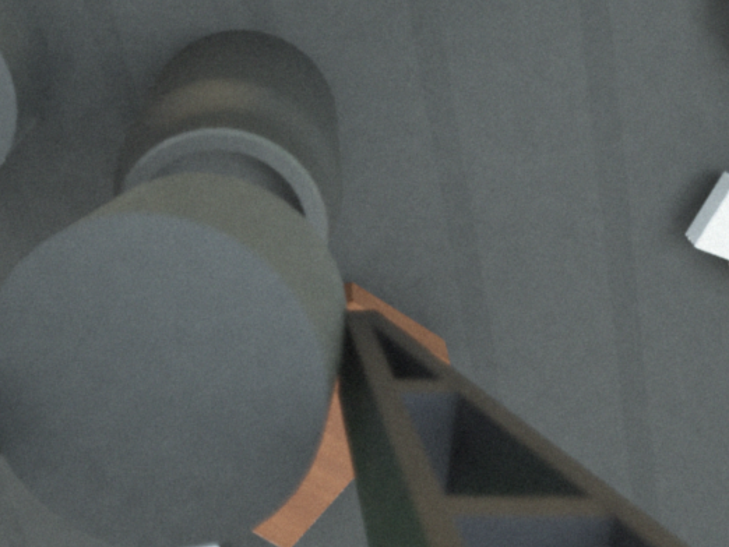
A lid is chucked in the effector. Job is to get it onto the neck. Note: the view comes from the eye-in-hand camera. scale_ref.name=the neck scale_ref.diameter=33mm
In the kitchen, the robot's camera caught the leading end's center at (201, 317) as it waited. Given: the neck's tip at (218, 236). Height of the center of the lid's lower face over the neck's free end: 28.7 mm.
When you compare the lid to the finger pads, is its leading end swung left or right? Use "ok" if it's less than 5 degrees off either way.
Right
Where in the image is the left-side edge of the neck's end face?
(115, 215)
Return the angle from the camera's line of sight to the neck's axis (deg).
22.0
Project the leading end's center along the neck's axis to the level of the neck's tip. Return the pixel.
(218, 234)
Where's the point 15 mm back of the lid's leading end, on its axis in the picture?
(175, 352)
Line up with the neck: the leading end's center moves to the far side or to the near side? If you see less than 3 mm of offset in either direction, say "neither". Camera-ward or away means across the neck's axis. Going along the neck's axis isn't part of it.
neither
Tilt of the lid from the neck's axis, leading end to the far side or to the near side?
Far side
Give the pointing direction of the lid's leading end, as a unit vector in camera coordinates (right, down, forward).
[0.23, -0.29, 0.93]
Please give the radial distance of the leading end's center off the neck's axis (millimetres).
0
